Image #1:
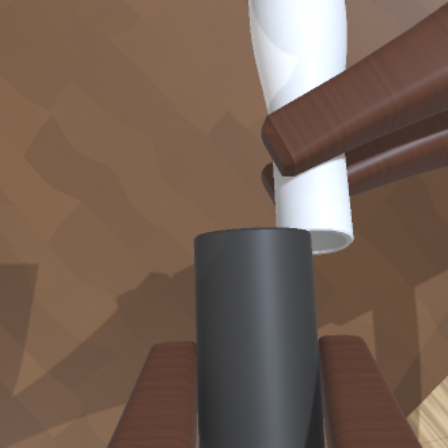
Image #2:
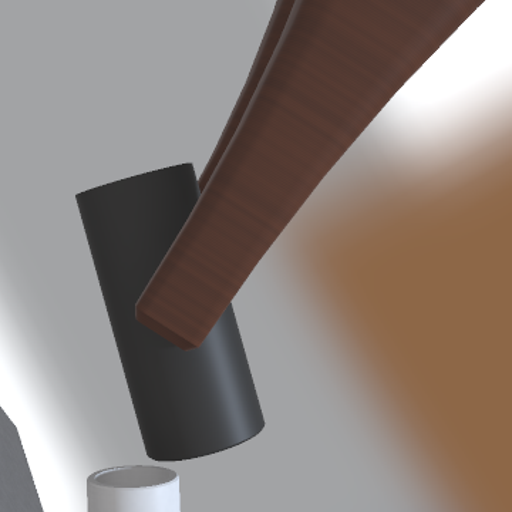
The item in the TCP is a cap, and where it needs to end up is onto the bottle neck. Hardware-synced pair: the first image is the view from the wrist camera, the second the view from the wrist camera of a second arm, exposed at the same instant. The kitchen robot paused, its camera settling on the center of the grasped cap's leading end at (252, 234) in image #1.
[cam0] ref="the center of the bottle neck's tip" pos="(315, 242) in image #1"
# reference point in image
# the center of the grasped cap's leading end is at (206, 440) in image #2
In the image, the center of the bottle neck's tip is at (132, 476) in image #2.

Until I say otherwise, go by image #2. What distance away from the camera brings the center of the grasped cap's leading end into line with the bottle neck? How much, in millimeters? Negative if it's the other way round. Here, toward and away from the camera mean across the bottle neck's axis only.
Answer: -8.7

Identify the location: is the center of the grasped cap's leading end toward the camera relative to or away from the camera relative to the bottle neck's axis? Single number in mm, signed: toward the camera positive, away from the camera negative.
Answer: -8.7

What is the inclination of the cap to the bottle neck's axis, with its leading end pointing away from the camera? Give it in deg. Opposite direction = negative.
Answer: 1

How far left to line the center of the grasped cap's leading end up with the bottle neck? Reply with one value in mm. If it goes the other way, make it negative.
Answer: 8.5

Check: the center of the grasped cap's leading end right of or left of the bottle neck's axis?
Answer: Right

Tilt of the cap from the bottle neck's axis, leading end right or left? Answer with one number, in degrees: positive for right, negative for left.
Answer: 13

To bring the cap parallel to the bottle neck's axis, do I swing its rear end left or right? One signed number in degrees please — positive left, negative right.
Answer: -13
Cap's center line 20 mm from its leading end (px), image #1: (260, 409)
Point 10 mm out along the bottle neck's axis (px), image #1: (321, 319)
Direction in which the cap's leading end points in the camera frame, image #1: [-0.04, -0.95, 0.32]
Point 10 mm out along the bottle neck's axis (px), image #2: (129, 384)
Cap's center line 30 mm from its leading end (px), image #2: (138, 195)
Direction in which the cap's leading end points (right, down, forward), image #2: [0.27, 0.96, -0.02]
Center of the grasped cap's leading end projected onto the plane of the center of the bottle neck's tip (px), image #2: (206, 455)
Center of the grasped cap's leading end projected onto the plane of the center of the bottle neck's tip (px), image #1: (251, 221)
